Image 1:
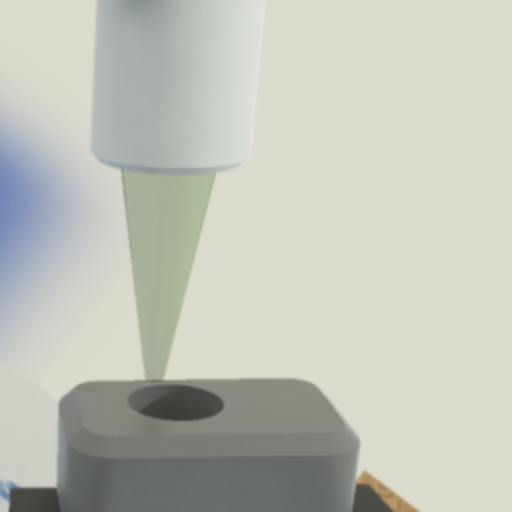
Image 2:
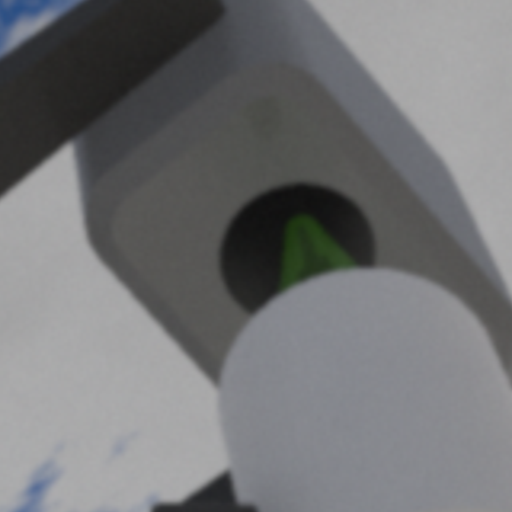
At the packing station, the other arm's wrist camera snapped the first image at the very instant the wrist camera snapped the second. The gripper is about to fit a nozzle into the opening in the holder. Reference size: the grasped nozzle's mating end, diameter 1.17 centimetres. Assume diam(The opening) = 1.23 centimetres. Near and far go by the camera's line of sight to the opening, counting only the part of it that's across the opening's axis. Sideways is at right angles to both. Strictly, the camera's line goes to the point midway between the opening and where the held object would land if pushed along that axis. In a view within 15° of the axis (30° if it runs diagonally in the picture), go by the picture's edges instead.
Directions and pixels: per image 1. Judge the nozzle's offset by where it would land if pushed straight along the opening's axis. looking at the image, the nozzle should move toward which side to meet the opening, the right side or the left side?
the right side

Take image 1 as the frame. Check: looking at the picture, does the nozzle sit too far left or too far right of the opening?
Too far left

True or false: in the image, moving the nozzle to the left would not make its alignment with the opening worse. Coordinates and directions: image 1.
False

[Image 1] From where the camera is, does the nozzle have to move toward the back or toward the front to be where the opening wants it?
front

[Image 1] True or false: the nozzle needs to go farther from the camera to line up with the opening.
False
